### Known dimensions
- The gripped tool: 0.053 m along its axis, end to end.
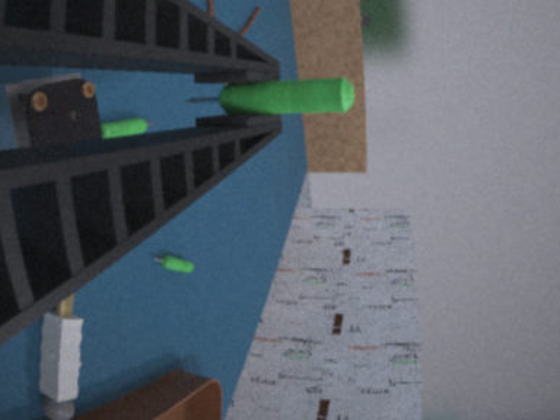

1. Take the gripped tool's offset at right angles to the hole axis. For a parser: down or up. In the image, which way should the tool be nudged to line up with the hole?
down

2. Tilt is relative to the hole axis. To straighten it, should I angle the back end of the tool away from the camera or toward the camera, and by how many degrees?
Away from the camera, 7 degrees

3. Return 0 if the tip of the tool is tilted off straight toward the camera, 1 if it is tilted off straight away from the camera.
1
